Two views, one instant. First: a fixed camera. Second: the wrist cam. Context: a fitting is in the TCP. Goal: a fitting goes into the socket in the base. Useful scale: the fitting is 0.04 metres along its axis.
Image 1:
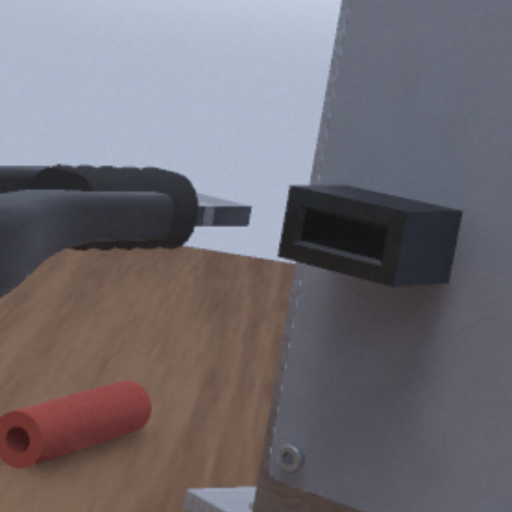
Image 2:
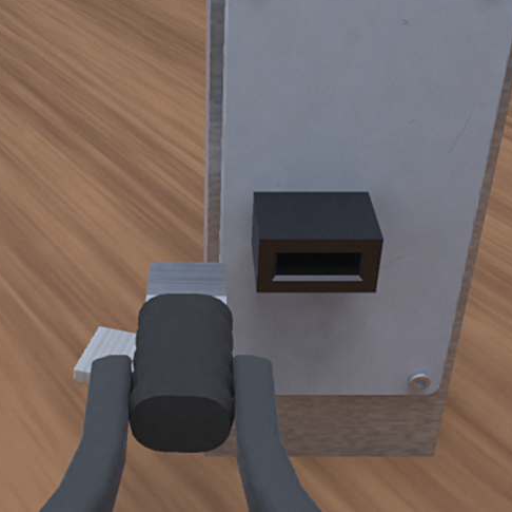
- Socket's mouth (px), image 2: (318, 266)
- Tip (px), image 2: (188, 269)
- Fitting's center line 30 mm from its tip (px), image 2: (182, 379)
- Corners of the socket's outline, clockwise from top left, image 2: (277, 255), (362, 255), (359, 277), (276, 277)
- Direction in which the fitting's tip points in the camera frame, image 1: [0.73, -0.05, 0.68]
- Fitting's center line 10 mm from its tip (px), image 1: (182, 208)
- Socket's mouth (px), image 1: (340, 235)
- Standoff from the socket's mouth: 0.3 mm
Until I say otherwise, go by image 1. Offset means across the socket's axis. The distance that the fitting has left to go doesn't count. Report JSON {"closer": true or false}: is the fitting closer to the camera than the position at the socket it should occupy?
{"closer": false}
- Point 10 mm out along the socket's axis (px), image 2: (325, 299)
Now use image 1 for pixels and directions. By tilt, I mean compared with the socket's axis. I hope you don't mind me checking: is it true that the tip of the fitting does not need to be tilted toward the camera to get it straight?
Yes
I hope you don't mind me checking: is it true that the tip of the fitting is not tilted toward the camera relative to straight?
No
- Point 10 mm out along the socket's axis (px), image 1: (304, 236)
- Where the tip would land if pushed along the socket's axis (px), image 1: (221, 208)
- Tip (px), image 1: (220, 208)
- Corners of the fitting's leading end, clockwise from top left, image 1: (192, 191), (252, 206), (248, 225), (189, 210)
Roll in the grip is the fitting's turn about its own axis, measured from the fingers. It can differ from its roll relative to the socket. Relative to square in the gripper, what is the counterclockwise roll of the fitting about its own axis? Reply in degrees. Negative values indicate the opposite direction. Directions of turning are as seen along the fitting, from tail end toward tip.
0
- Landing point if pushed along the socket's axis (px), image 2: (188, 268)
